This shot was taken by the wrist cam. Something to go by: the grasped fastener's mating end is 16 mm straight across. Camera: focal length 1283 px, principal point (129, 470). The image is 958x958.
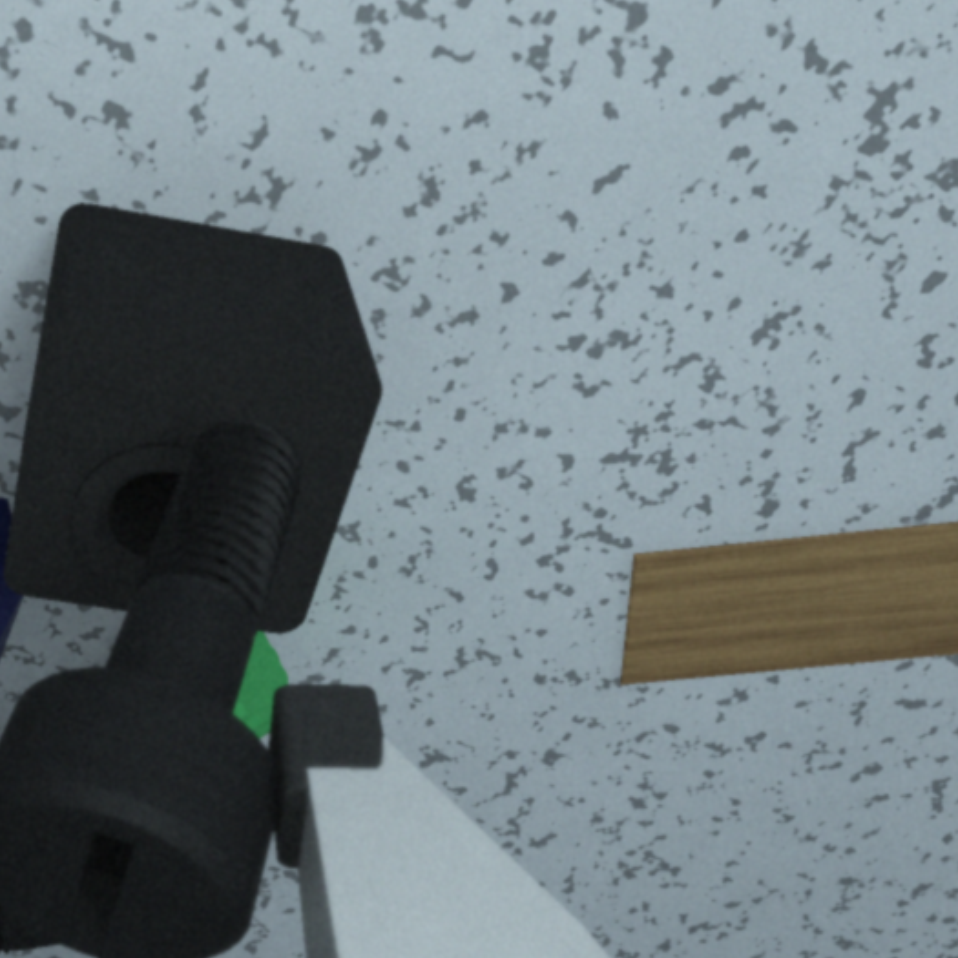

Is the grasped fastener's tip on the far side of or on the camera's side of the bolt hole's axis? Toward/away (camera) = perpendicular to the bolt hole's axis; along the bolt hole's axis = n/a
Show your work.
Tip at (247, 461), bolt hole at (161, 523)
Gap along the axis ≈ 12.9 mm
Pushed straight in, it lands at (241, 413)
Its miss has a component of 104.0 px towards the camera
Scale that way ≈ 5.56 px/mm
Offset = 104.0 / 5.56 = 18.7 mm
Final answer: Camera's side

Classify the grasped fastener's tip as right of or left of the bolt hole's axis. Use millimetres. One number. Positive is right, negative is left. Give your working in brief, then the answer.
Tip at (247, 461), bolt hole at (161, 523)
Gap along the axis ≈ 12.9 mm
Pushed straight in, it lands at (241, 413)
Its miss has a component of 87.4 px right
Scale that way ≈ 6.68 px/mm
Offset = 87.4 / 6.68 = 13.1 mm
Final answer: 13.1

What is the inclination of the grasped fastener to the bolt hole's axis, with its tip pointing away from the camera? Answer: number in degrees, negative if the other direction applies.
-6

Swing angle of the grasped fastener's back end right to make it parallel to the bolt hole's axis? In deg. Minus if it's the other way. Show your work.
Tip at (247, 461)
50 mm back along its center line: (148, 749)
If it were straight, that would be at (281, 722)
The difference has a component of 135.0 px left
At about 9.37 px/mm, that's 135.0 / 9.37 = 14.4 mm
Its back end leans asin(14.4 / 50) = 17° that way, so its tip points right
Final answer: 17

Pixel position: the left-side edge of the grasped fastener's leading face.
(196, 455)

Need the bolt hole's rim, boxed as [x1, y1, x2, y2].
[107, 478, 215, 566]

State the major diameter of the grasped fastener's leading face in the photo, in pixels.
106 px

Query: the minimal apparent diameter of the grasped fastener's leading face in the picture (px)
78 px

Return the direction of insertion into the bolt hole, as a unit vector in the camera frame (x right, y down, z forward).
[0.01, -0.55, 0.83]

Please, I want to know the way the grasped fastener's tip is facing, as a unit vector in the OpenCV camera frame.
[0.28, -0.63, 0.72]

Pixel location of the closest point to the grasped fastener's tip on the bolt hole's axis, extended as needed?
(163, 575)
